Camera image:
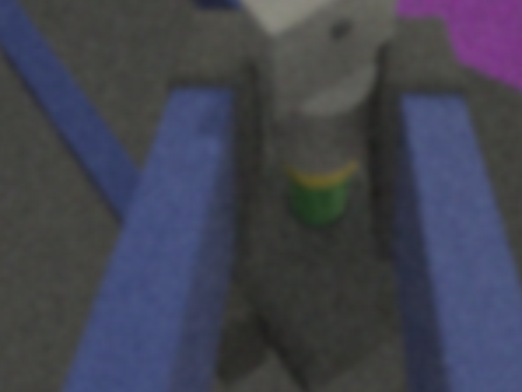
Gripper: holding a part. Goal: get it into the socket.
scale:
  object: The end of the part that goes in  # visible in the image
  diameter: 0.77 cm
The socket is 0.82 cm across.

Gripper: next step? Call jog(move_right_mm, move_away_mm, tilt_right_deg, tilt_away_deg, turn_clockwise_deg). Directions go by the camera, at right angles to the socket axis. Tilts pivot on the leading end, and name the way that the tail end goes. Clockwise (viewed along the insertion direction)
jog(0.0, -0.2, 0, 0, 0)

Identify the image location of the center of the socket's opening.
(317, 200)

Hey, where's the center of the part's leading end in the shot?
(317, 198)

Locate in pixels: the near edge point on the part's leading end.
(316, 225)

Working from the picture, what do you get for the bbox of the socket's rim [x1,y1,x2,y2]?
[287, 172, 347, 229]

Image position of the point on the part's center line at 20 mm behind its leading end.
(318, 137)

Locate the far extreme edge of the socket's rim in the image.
(318, 172)

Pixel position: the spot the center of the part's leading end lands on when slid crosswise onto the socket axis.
(317, 199)

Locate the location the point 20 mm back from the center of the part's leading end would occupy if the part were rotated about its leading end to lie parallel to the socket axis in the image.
(319, 138)

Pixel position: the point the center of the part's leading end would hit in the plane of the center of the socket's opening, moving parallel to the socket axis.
(317, 199)
